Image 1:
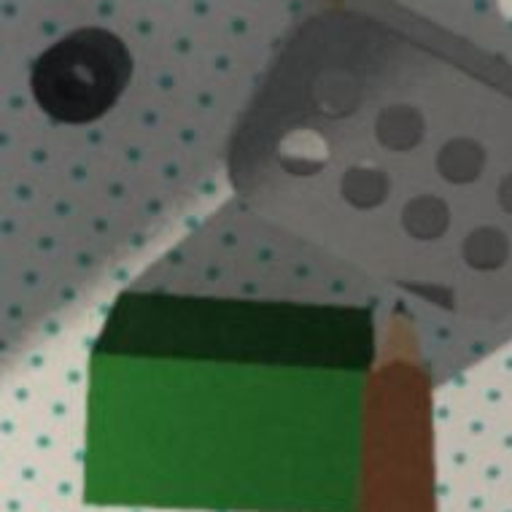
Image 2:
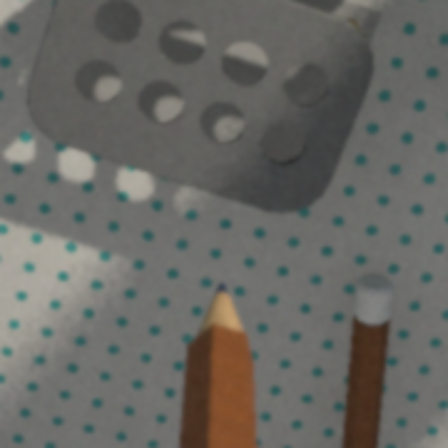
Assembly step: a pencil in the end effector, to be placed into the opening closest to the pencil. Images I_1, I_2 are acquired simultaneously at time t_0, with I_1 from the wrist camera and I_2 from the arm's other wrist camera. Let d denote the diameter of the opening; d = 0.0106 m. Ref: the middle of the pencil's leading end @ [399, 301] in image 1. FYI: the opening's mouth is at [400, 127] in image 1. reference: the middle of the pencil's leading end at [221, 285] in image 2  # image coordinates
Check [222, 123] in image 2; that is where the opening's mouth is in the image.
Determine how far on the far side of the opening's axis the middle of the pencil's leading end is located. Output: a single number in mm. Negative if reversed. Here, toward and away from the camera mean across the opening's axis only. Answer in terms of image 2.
0.1

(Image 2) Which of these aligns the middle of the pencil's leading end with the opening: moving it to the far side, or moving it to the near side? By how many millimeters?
0.1 mm to the near side

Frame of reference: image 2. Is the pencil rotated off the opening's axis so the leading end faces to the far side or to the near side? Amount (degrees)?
3° to the far side

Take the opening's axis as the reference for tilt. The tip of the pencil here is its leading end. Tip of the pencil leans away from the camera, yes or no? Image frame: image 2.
Yes

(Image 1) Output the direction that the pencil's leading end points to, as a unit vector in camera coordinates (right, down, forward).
[-0.02, -0.35, 0.94]

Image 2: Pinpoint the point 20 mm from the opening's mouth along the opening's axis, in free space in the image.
[222, 154]

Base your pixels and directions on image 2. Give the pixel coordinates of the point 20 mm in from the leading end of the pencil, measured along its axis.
[220, 344]

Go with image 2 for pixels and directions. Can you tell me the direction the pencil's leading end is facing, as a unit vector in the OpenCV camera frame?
[-0.02, -0.22, 0.98]

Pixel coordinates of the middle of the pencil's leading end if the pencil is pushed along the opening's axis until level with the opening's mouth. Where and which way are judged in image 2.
[222, 123]

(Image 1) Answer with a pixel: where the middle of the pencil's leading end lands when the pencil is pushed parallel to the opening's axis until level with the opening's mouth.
[400, 127]

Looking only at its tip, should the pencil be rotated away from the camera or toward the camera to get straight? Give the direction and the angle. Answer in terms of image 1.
Away from the camera, 3°
